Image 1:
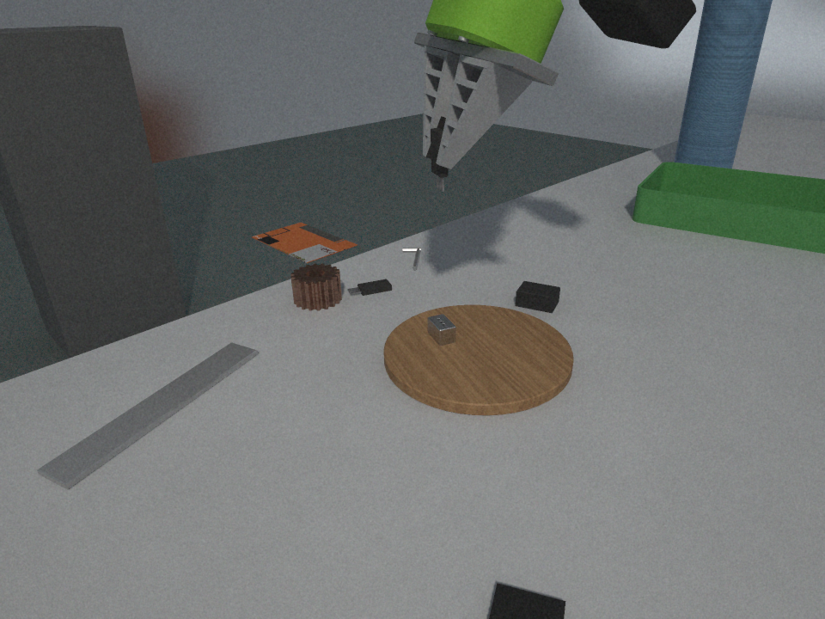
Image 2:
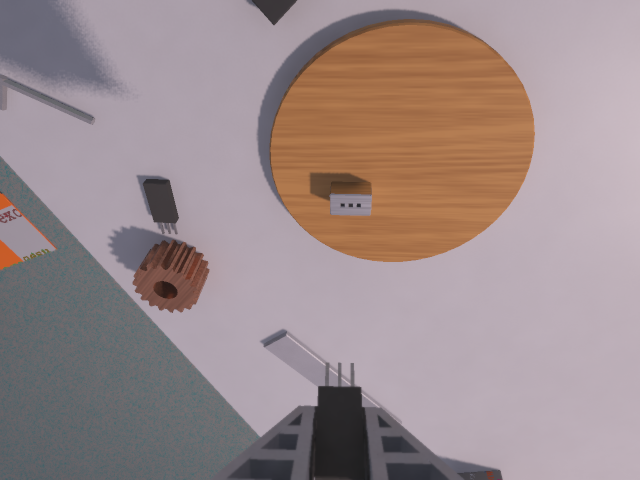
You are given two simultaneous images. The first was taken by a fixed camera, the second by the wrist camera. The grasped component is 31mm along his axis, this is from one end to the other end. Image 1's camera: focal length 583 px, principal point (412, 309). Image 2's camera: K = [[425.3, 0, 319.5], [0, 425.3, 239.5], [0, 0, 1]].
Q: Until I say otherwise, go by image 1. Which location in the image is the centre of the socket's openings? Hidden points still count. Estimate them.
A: (441, 321)
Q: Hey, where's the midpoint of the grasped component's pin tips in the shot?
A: (440, 189)
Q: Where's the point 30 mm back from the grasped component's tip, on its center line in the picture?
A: (439, 132)
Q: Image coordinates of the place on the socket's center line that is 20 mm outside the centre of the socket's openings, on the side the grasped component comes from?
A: (442, 291)
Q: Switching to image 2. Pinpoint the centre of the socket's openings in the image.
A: (350, 205)
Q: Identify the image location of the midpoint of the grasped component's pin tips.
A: (339, 363)
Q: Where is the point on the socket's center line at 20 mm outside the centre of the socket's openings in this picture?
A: (349, 233)
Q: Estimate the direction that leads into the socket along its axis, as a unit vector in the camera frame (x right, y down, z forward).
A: [0.08, -0.61, 0.79]
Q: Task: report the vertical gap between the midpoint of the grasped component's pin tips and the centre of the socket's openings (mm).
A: 81.0 mm
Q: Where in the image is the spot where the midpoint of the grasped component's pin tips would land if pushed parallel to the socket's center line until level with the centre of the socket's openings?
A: (347, 207)
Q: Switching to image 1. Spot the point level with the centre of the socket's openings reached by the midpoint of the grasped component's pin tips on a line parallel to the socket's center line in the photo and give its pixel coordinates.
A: (439, 321)
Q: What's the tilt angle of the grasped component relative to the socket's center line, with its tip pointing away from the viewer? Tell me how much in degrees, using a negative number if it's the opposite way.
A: 3
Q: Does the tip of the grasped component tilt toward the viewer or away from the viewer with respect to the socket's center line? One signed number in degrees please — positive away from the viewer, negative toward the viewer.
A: 3
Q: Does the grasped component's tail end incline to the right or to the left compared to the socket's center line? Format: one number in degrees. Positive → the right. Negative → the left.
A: -1
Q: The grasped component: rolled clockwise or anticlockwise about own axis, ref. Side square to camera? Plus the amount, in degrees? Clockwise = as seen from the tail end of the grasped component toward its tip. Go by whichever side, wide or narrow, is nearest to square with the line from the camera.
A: Unclear from this view: probably between 20 deg anticlockwise and 52 deg anticlockwise. I'd look again from closer, or from another side.
